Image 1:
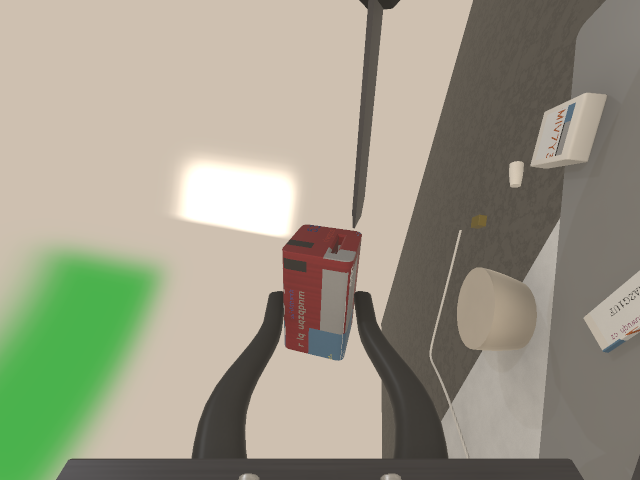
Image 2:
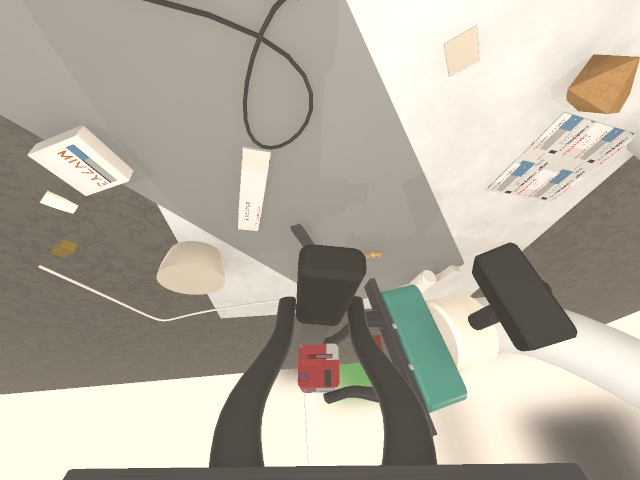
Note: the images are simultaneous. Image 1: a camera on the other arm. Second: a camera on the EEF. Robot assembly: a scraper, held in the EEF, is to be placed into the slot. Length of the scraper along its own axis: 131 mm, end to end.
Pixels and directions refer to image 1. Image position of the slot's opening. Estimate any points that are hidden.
(337, 243)

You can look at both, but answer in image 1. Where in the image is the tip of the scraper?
(357, 221)

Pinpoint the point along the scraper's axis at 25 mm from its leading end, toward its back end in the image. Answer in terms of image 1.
(362, 162)

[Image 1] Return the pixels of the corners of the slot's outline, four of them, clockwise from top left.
(339, 234), (344, 235), (336, 252), (330, 251)

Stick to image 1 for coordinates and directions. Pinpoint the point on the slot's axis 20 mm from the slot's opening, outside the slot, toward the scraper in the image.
(341, 197)

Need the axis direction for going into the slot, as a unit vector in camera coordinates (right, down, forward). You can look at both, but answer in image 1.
[-0.04, 0.90, 0.44]

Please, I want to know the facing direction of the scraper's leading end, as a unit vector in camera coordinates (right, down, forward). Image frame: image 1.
[-0.01, 0.86, 0.50]

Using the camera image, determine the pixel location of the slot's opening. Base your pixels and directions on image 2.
(319, 355)

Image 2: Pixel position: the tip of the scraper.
(310, 344)

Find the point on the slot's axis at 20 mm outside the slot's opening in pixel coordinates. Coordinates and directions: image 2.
(319, 350)

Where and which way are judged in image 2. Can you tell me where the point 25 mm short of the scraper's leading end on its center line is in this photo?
(312, 335)

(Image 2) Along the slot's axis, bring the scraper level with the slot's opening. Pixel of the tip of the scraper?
(310, 346)

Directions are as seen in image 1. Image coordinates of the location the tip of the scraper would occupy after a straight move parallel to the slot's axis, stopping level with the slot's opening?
(355, 238)

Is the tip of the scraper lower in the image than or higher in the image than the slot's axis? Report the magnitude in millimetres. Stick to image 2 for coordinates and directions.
6 mm higher

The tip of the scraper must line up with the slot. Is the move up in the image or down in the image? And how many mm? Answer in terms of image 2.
6 mm down

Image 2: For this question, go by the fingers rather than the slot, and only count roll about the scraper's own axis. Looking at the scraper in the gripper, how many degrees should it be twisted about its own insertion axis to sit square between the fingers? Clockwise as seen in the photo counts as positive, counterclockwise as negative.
-4°

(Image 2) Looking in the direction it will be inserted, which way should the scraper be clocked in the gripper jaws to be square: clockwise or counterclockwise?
Counterclockwise

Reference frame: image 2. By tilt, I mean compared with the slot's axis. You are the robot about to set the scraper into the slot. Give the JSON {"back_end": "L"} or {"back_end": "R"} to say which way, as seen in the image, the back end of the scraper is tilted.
{"back_end": "R"}

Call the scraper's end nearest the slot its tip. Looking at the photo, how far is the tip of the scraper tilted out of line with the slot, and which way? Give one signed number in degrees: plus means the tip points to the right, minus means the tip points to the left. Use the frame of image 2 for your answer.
-5°

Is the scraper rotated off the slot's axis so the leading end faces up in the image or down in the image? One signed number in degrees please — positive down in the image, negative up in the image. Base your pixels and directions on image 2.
0

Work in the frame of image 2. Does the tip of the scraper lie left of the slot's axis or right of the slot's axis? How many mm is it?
7 mm left

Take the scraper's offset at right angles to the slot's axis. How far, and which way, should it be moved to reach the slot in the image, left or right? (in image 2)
7 mm right

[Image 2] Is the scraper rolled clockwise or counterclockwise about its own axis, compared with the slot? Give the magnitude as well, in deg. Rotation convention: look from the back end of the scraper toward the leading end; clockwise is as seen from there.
4° clockwise

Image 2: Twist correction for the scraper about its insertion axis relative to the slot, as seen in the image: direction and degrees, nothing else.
counterclockwise 4°

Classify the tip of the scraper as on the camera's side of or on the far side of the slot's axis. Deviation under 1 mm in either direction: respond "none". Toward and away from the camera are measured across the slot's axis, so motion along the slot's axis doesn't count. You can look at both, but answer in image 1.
Far side

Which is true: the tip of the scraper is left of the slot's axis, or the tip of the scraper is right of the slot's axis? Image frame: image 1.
Right

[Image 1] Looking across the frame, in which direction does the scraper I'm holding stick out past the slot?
To the right.
